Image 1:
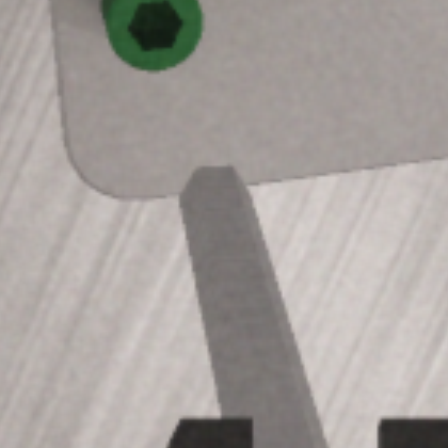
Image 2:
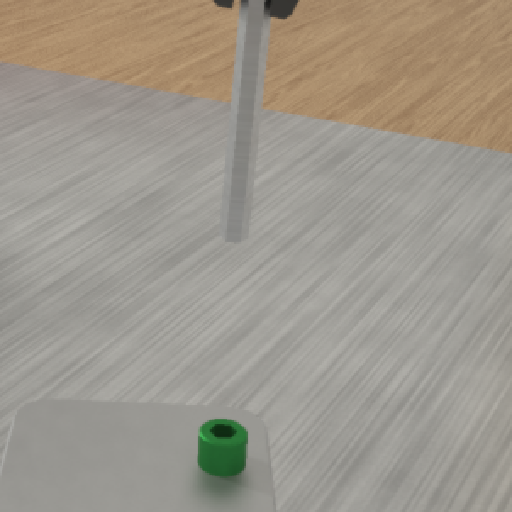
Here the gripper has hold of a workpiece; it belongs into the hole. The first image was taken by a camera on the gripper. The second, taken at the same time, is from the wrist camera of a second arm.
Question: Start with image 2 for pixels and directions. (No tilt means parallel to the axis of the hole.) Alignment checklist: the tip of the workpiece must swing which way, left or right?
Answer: right
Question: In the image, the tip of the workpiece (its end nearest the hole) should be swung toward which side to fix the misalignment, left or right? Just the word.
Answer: right
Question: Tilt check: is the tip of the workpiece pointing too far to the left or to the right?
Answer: left
